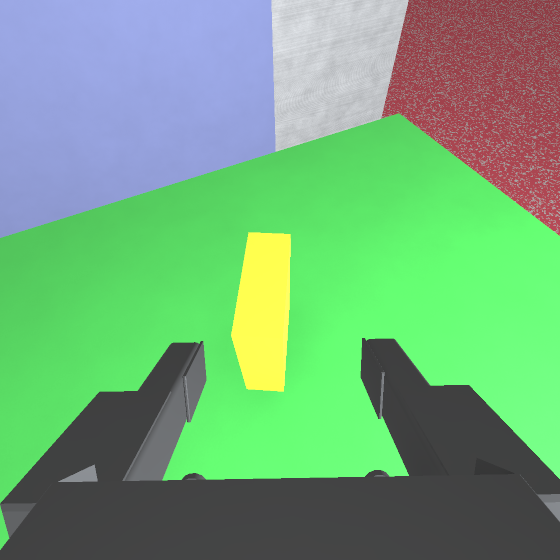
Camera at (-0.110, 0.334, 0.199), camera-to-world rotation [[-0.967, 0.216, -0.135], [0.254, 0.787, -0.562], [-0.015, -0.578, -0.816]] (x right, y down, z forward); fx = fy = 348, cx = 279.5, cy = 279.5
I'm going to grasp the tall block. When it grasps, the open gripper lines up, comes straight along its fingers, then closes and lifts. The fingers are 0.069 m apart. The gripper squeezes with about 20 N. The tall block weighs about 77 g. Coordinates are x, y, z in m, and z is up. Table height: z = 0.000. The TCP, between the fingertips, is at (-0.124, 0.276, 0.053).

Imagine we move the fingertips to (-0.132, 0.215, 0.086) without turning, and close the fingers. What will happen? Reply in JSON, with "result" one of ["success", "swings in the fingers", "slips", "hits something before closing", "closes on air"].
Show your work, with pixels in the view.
Open fingertips: (190, 211) and (337, 208)
Their height above the table: 0.086 m
Way in: clear.
Between the pads: nothing. They close 0.012 m to the side of it.
Answer: {"result": "closes on air"}
